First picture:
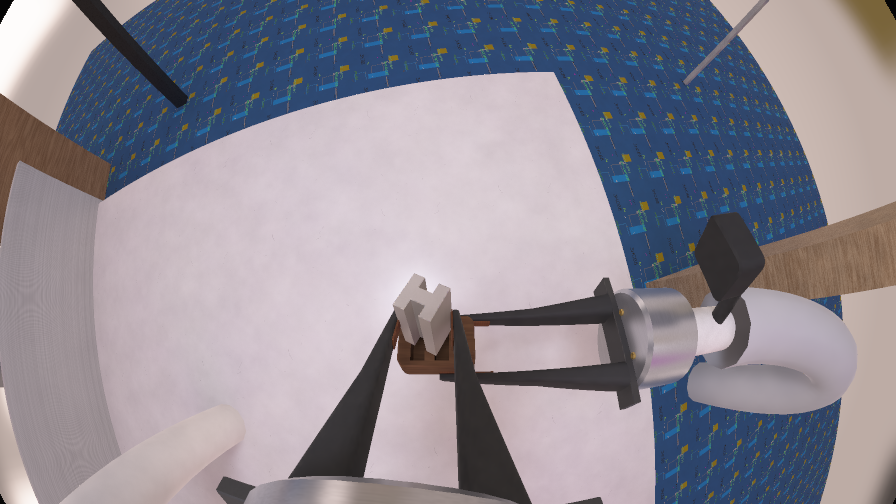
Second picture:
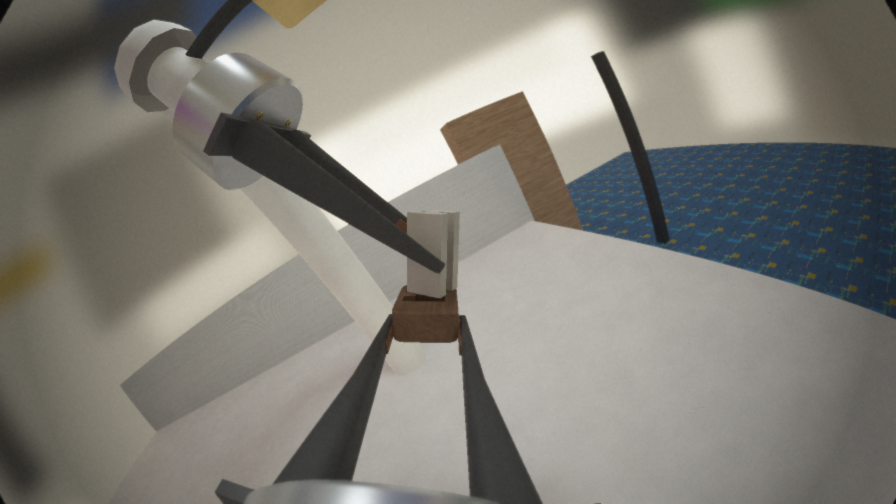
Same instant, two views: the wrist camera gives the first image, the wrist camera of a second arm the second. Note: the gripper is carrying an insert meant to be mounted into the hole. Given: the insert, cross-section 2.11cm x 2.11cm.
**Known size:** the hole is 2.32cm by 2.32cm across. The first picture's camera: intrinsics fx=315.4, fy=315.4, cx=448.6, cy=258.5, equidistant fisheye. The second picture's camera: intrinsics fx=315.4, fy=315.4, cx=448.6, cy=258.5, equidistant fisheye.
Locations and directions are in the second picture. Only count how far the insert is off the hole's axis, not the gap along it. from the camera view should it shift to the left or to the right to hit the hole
to the left
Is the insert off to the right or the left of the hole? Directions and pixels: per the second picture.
It's off to the right.
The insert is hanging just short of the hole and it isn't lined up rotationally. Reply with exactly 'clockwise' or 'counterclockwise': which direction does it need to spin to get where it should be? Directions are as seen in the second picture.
counterclockwise
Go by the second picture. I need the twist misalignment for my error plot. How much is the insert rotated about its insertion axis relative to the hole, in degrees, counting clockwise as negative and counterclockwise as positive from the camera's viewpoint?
-27°
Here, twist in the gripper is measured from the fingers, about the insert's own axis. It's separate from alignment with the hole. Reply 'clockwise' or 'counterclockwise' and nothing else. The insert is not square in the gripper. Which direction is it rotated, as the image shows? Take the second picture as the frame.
clockwise
